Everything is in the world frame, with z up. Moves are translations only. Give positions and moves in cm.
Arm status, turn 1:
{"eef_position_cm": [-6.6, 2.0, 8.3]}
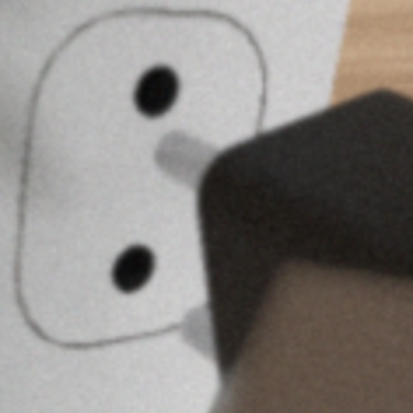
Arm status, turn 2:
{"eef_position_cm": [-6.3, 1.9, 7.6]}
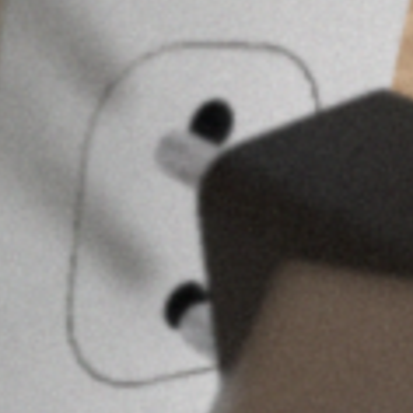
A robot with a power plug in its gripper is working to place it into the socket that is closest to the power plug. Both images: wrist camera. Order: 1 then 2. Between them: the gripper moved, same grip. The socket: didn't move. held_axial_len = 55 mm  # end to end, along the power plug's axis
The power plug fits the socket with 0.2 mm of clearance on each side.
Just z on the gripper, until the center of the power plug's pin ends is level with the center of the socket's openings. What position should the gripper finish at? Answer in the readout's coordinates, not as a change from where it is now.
[-6.3, 1.9, 7.2]

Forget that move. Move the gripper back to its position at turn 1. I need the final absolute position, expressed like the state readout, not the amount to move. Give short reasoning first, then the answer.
Now at [-6.3, 1.9, 7.6]
Move by [-0.3, 0.1, 0.7]
x: -6.3 - 0.3 = -6.6
y: 1.9 + 0.1 = 2.0
z: 7.6 + 0.7 = 8.3
=> [-6.6, 2.0, 8.3]
